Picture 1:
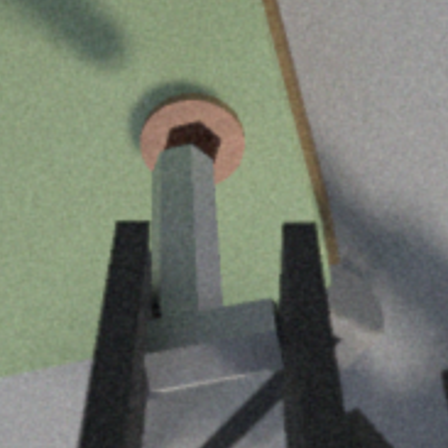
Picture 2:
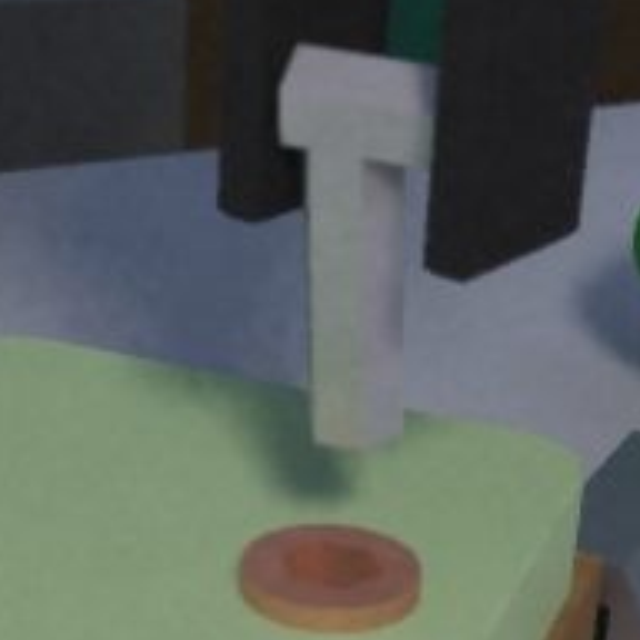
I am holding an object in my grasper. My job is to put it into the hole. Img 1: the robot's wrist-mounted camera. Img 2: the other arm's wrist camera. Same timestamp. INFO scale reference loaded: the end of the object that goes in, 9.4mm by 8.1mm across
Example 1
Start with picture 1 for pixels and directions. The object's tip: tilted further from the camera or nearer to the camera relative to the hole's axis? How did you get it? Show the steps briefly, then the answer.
Tip at [182, 164]
30 mm back along its center line: [187, 332]
If it were straight, that would be at [173, 299]
The difference has a component of 36.4 px further from the camera
At about 6.24 px/mm, that's 36.4 / 6.24 = 5.8 mm
Its back end leans asin(5.8 / 30) = 11° that way, so its tip points nearer to the camera
Answer: nearer

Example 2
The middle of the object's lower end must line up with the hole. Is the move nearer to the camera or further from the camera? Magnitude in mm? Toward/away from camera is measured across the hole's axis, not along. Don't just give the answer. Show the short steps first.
Picture 1: tip at [182, 164], hole at [192, 146]
Picture 2: tip at [355, 427], hole at [331, 564]
Let g be the gap along the axis, d the offset away from picture 1's camera, and s the offset to the right in picture 1
s ≈ -1.4 mm
In picture 1 it looks 2.8 mm out along the axis: 0.53 g + 0.85 d + 0.01 s = 2.8
In picture 2 it looks 12.9 mm out along the axis: 0.88 g - 0.37 d - 0.28 s = 12.9
Solving: g = 12.4 mm, d = -4.4 mm
Answer: 4.4 mm further

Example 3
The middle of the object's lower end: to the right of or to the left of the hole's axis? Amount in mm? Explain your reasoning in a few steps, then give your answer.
Tip at [182, 164], hole at [192, 146]
Gap along the axis ≈ 12.3 mm
Pushed straight in, it lands at [185, 122]
Its miss has a component of 8.7 px to the left
Scale that way ≈ 6.16 px/mm
Offset = 8.7 / 6.16 = 1.4 mm
Answer: 1.4 mm left
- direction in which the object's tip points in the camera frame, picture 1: [-0.07, -0.64, 0.77]
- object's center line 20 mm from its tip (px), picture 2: [353, 239]
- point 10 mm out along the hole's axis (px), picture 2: [337, 468]
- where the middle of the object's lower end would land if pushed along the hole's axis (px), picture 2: [348, 544]
